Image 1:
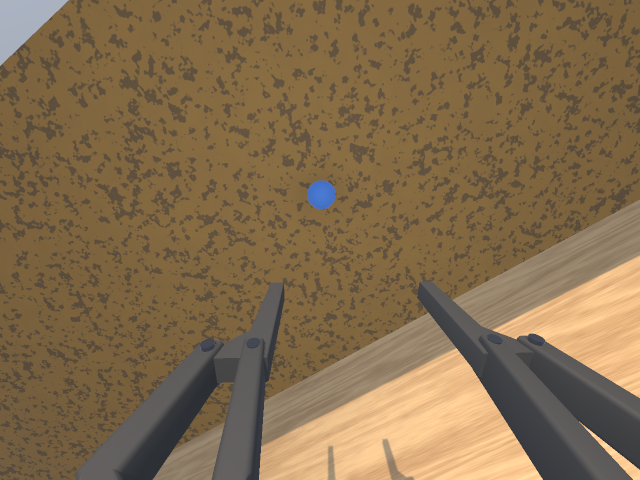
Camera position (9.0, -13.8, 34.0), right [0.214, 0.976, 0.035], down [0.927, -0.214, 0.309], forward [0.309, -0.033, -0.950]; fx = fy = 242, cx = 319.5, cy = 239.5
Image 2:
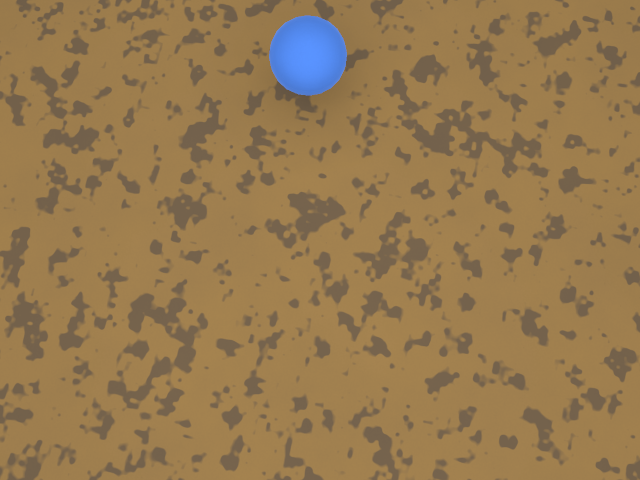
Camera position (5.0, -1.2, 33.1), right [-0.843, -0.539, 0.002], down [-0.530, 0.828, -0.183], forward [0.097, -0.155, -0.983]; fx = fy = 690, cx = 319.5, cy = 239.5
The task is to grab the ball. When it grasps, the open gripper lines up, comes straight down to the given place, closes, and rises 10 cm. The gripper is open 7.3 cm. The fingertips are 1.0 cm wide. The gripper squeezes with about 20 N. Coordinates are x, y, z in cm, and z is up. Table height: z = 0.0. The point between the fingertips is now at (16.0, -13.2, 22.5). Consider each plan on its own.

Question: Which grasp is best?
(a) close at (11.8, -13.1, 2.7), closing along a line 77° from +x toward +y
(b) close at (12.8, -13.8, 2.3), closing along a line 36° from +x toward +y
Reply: (b)

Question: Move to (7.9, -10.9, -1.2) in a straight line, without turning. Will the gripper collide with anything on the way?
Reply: Yes
